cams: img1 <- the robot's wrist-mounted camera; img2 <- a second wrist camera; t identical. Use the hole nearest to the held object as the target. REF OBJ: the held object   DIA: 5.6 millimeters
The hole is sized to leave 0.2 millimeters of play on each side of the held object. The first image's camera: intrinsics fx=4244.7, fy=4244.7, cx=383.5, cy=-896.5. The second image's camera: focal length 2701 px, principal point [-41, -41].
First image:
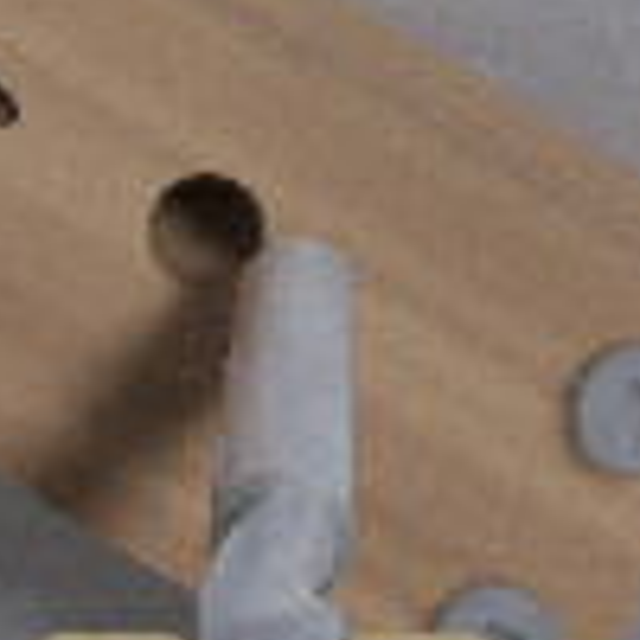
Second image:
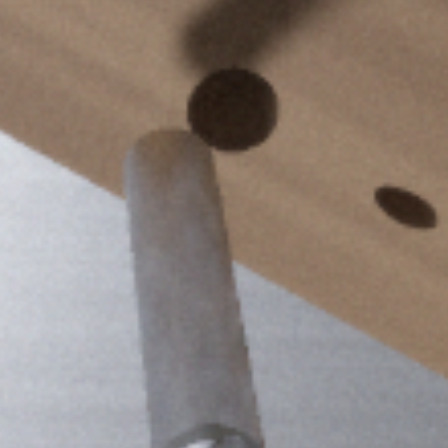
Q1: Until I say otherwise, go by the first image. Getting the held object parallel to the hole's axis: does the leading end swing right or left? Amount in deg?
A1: Left, 1 degree
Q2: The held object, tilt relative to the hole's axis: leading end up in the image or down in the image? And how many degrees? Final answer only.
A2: 0 degrees
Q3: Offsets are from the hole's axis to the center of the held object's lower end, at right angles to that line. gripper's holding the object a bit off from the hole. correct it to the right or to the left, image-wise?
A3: to the left
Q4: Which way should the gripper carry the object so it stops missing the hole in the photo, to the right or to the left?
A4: It should carry it to the left.
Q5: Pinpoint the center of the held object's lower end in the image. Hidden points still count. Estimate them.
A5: [296, 292]
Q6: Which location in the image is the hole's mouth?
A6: [205, 233]
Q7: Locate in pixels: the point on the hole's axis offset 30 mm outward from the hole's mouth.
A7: [194, 416]
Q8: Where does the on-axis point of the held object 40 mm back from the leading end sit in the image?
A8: [274, 584]
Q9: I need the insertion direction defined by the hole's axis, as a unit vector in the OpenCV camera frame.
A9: [-0.03, 0.00, 1.00]
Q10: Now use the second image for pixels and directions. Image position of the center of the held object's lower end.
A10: [168, 165]
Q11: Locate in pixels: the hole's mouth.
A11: [233, 110]
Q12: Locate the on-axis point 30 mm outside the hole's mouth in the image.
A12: [264, 341]
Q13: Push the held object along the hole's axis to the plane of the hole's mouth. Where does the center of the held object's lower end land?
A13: [163, 103]
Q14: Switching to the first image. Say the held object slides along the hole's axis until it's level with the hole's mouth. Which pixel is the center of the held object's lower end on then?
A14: [295, 242]
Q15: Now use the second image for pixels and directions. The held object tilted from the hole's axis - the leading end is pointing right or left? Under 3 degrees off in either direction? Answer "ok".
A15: ok
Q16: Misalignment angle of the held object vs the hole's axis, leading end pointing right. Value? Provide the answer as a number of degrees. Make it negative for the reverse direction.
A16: -1
